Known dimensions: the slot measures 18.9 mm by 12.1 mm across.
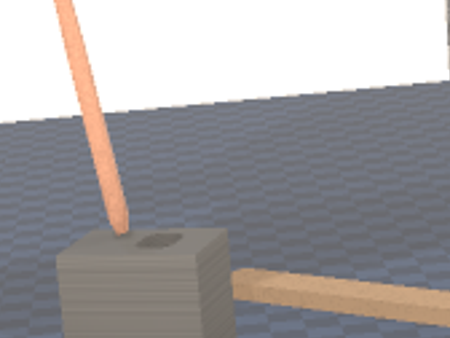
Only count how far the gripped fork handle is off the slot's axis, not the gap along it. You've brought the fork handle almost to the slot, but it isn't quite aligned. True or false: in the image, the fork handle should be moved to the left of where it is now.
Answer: False
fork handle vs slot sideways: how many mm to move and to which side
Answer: 10.5 mm, right
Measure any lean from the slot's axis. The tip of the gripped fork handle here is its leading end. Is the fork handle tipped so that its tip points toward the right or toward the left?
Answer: Its tip points toward the right.
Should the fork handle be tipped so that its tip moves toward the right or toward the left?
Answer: Its tip should move toward the left.
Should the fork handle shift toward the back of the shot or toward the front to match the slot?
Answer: Toward the front
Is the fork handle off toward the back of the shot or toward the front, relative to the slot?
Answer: Toward the back
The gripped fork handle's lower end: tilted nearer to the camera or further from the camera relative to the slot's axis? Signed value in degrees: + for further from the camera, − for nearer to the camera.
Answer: -4
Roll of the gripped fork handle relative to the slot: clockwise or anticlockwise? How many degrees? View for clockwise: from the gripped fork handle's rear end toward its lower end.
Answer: Hard to tell from this view: probably between 6° anticlockwise and 37° anticlockwise. I'd look again from closer, or from another side.
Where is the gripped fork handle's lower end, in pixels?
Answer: x=122, y=231
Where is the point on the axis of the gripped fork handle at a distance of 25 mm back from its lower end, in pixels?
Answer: x=101, y=150
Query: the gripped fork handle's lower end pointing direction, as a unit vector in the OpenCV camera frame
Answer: [0.25, 0.95, 0.18]
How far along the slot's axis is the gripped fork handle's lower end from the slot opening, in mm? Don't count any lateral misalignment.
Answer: 1.2 mm
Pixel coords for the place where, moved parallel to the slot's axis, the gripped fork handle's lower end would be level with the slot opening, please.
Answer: x=123, y=235
